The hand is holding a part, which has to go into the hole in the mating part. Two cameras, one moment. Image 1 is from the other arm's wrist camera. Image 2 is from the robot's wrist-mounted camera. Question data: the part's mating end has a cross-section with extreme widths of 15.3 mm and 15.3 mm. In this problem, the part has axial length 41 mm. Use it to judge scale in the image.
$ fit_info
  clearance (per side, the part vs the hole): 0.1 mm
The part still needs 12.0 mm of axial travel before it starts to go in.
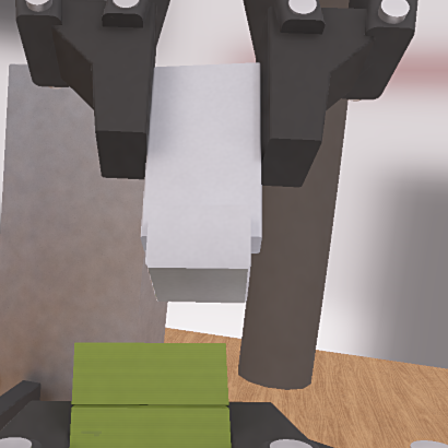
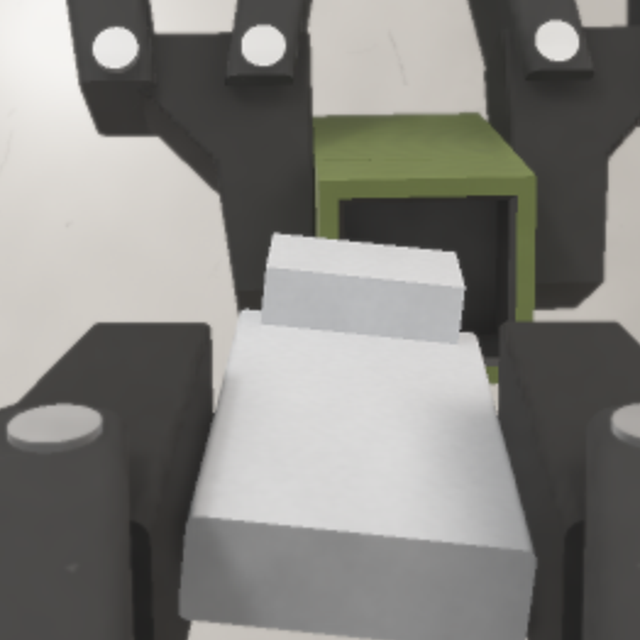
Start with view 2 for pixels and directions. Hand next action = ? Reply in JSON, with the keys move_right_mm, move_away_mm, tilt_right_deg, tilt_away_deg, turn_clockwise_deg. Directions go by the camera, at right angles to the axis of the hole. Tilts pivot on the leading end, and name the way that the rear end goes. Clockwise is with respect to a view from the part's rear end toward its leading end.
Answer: {"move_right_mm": 7.4, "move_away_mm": 2.3, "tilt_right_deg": 4, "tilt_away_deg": 1, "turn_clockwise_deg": -6}

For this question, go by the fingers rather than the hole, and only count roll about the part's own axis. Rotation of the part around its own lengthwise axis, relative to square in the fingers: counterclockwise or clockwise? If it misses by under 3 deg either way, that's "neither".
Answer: clockwise

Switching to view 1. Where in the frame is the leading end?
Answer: (199, 286)

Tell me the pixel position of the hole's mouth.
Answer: (149, 361)

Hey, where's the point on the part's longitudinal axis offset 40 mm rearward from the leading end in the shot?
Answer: (206, 81)

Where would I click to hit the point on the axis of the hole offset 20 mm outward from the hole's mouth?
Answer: (149, 240)

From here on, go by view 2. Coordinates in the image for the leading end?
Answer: (354, 326)

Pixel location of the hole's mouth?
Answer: (428, 283)

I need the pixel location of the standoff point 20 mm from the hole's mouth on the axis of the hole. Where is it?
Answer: (458, 360)

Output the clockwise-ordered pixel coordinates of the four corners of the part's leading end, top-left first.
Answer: (278, 235), (449, 253), (429, 416), (261, 398)

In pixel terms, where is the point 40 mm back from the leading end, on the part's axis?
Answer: (356, 574)

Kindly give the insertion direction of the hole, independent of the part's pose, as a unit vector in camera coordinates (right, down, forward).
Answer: [-0.05, -0.16, 0.99]

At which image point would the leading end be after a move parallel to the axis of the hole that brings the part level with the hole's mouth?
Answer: (346, 283)

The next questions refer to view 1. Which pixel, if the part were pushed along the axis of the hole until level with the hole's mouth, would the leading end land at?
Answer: (201, 361)
